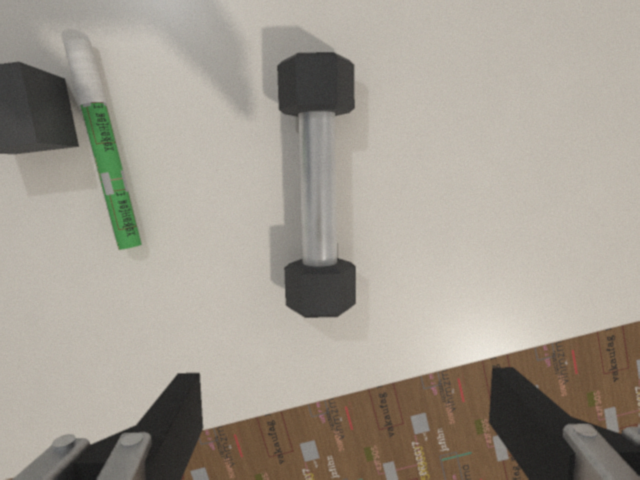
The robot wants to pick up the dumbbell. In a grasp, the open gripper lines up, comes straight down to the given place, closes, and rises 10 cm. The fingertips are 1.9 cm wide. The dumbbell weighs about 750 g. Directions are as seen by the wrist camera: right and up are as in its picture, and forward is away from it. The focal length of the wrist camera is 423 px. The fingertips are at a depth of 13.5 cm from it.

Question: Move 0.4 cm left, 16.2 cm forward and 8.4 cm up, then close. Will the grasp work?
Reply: Yes.

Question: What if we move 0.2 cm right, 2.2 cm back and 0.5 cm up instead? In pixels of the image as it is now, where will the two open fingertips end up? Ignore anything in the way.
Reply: [184, 413] and [528, 406]

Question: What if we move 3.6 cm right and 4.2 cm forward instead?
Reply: [316, 362] and [535, 358]

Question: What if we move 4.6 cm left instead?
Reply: [57, 401] and [346, 395]

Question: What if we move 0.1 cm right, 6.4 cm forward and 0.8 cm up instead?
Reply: [242, 333] and [437, 329]

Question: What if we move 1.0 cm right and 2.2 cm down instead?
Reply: [232, 471] and [521, 465]

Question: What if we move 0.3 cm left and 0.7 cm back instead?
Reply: [185, 409] and [489, 404]

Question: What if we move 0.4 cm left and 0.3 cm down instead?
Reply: [190, 411] and [478, 406]

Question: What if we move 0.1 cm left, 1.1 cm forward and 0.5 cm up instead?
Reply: [206, 375] and [473, 370]
